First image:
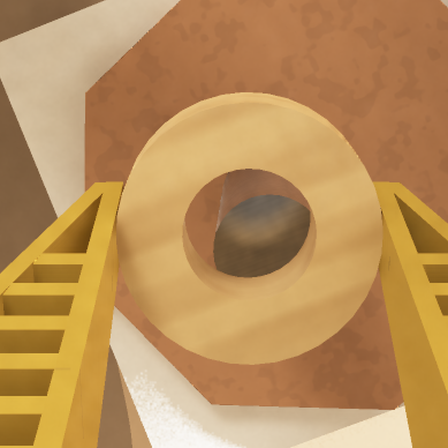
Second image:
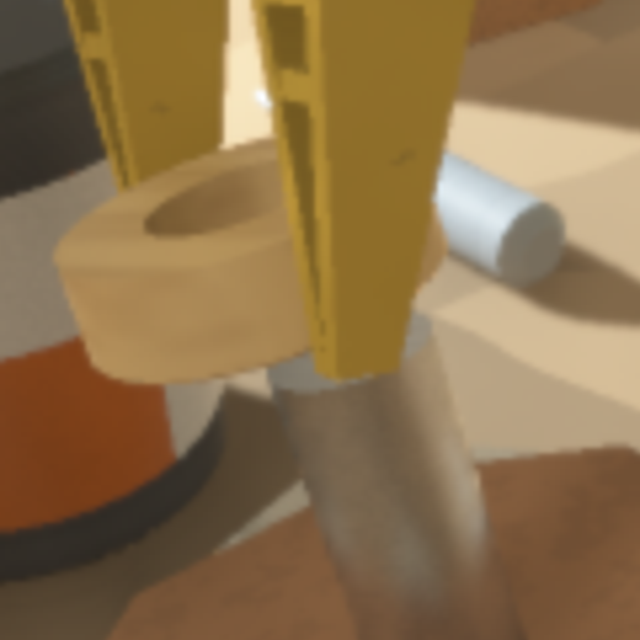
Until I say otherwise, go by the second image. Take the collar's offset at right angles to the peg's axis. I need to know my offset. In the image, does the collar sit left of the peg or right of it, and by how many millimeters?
Left of it, 4 mm

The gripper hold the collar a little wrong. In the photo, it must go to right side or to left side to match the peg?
Right side

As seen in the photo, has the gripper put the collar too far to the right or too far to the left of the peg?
It has put it too far to the left.

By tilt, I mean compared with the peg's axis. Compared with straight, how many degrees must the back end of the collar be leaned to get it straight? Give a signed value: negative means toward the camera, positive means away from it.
-2°

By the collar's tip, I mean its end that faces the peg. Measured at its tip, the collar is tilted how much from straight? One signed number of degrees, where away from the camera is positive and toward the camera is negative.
-2°

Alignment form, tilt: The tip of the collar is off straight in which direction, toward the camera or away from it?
The tip is off straight by 2° toward the camera.

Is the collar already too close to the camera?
Yes

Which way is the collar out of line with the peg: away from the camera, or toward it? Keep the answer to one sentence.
It is out of line toward the camera.

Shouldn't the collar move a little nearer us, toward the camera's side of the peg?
No
